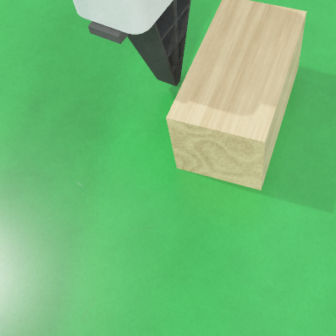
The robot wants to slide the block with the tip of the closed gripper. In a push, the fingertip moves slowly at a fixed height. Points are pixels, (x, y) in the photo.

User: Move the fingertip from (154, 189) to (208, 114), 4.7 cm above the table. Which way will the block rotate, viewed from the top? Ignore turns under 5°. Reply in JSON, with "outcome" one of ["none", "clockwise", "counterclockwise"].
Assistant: {"outcome": "none"}
